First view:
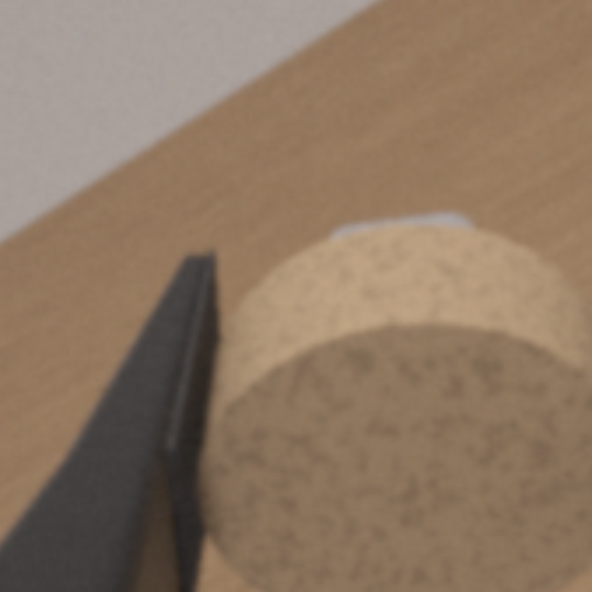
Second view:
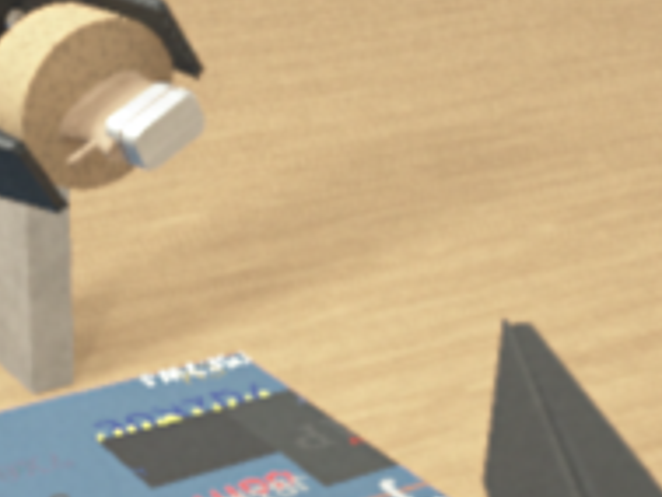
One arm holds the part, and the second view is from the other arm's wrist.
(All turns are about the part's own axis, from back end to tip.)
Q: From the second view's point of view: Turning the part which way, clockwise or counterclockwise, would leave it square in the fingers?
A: counterclockwise

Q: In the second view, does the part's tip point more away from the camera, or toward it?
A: toward

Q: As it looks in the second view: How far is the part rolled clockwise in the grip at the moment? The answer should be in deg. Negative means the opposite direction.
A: 8

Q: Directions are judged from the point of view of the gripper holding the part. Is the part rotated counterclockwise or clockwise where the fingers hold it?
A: counterclockwise

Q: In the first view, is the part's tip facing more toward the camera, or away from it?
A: away

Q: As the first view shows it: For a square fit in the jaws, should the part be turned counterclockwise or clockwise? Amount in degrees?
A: 8 degrees clockwise
